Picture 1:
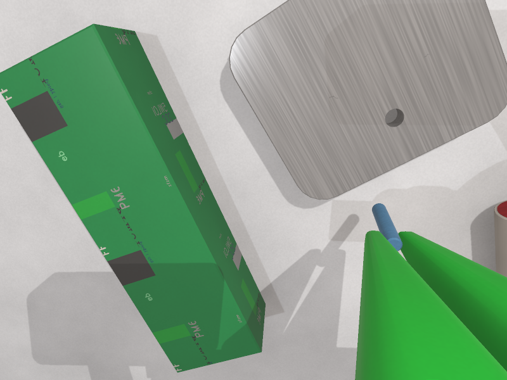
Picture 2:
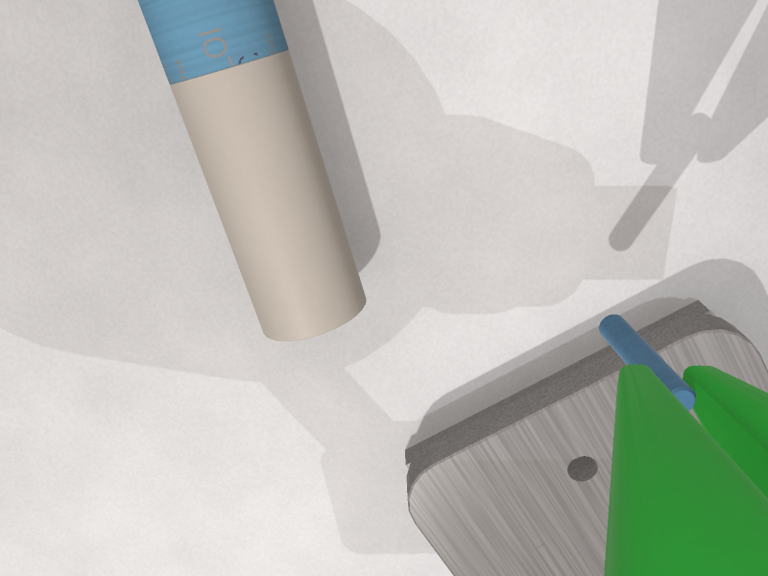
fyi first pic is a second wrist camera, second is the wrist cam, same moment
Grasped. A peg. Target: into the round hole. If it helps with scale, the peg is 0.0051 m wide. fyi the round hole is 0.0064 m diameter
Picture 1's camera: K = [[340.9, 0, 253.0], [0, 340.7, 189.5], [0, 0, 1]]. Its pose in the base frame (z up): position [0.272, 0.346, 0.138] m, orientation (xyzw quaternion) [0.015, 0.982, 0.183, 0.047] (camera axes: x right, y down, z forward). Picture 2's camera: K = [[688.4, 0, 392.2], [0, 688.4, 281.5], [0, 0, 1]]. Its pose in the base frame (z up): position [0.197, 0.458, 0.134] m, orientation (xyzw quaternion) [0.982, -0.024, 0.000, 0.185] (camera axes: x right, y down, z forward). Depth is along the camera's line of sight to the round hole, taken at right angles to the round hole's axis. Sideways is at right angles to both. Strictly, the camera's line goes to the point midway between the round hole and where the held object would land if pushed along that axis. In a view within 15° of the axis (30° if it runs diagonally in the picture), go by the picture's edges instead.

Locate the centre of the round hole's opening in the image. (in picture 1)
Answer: [394, 117]
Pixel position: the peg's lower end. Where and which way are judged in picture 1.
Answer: [378, 209]
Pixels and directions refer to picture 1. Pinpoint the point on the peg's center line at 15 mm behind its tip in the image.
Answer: [386, 226]
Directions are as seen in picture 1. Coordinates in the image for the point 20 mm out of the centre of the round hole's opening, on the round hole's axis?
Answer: [414, 129]
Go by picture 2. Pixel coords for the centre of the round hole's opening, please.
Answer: [582, 468]
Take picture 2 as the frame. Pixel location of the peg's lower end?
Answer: [611, 325]
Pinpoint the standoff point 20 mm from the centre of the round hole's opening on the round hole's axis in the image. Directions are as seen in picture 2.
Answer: [611, 536]
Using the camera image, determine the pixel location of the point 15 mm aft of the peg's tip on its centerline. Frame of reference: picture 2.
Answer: [645, 363]
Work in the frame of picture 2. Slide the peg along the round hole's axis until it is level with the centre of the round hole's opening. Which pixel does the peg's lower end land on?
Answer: [608, 321]
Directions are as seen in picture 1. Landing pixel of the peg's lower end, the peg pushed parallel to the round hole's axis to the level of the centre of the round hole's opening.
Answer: [377, 206]
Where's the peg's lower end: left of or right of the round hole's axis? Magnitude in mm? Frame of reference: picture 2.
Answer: 18.4 mm right
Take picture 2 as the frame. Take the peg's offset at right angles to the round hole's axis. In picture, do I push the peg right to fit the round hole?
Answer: No
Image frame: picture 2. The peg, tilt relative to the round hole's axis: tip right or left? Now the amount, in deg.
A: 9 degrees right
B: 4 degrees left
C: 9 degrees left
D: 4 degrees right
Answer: B
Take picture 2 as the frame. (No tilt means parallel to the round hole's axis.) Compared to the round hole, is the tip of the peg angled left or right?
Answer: Left.
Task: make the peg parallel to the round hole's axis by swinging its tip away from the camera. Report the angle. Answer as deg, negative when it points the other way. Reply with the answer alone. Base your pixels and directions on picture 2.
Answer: +2
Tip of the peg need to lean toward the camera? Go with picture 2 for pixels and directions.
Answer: No
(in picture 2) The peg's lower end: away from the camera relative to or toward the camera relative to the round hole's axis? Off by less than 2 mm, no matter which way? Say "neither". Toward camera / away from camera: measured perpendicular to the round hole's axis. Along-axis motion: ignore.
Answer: toward
